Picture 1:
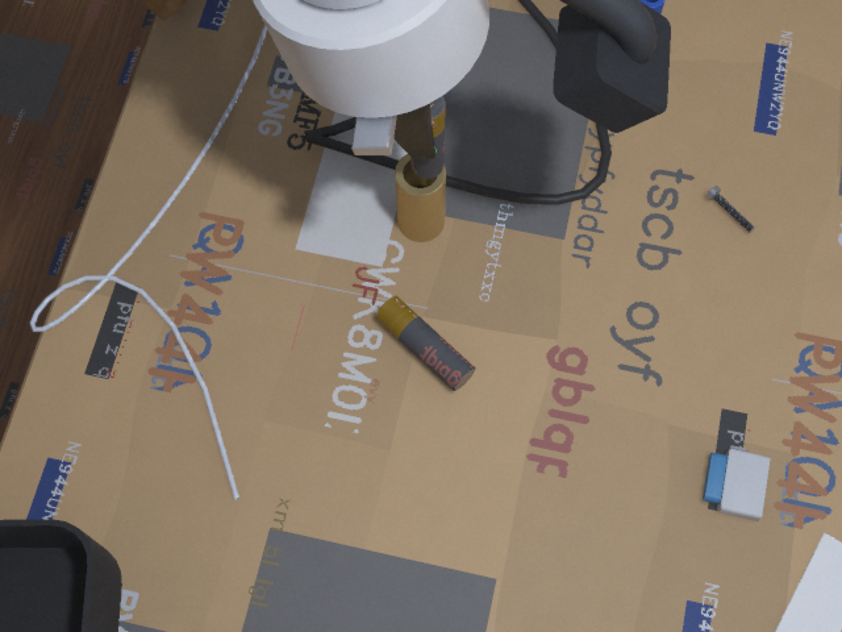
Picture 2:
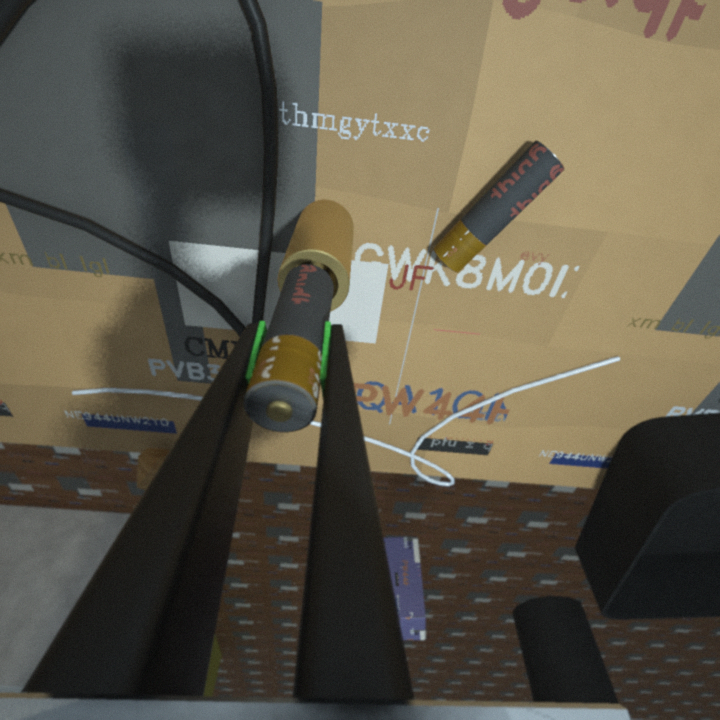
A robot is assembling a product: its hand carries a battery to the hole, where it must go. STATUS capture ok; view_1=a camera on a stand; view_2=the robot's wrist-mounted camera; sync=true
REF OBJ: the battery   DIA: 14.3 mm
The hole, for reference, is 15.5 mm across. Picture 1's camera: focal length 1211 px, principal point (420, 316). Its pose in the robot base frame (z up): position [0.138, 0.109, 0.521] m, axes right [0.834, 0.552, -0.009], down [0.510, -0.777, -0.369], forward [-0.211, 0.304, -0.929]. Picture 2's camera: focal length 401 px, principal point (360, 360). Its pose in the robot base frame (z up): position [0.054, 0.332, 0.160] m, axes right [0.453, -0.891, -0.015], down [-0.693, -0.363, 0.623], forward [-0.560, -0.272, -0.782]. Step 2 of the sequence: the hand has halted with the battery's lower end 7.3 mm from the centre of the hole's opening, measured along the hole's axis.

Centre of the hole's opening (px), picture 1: (420, 172)
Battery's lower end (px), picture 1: (427, 164)
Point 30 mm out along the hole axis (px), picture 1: (419, 138)
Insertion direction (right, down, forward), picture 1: [0.01, 0.37, 0.93]
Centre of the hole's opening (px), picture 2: (313, 284)
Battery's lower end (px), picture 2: (309, 286)
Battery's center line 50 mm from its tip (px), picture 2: (279, 409)
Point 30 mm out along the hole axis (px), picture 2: (301, 340)
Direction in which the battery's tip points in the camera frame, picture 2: [0.01, -0.62, 0.78]
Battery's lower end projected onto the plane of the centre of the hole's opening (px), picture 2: (311, 274)
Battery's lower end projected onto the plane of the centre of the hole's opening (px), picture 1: (427, 172)
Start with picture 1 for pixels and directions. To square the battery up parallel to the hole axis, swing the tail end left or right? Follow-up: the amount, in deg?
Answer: 0°
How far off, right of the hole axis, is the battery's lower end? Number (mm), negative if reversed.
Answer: 3.3
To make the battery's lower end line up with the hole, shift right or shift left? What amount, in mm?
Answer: Left, 3.3 mm
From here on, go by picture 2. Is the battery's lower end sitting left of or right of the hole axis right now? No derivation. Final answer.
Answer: Left
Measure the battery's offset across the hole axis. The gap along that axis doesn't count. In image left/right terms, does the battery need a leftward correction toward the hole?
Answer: No
